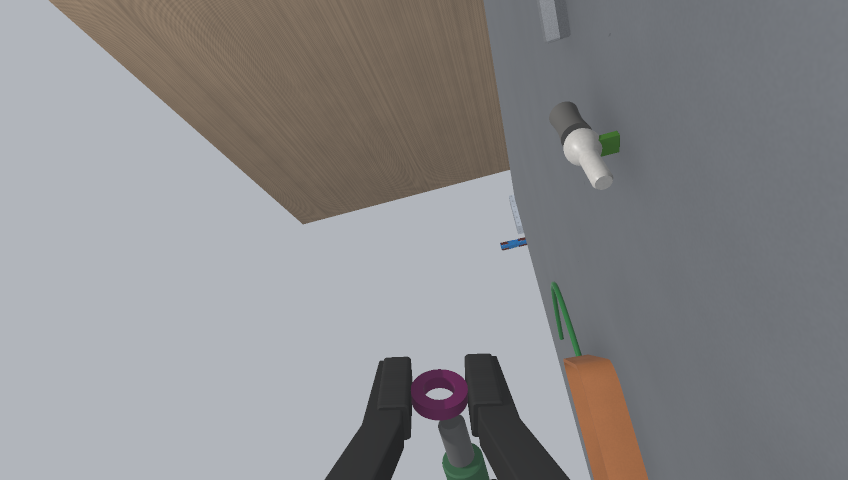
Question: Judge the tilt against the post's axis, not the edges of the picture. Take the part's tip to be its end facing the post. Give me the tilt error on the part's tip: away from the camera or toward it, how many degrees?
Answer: Away from the camera, 3°
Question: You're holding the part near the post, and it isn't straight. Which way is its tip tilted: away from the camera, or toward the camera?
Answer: away
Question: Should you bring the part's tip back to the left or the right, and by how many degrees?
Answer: The right, 12°
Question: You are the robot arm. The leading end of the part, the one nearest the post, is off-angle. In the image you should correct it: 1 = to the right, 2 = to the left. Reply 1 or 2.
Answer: 1
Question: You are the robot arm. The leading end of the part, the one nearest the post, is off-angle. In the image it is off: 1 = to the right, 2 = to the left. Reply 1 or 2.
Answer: 2
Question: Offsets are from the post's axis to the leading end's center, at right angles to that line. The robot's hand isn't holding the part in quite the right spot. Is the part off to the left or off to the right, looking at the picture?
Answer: It's off to the left.
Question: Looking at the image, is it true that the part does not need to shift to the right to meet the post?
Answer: No
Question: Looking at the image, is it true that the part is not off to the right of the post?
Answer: Yes
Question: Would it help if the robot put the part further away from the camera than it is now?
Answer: No
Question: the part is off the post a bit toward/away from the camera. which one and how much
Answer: away, 1.0 mm
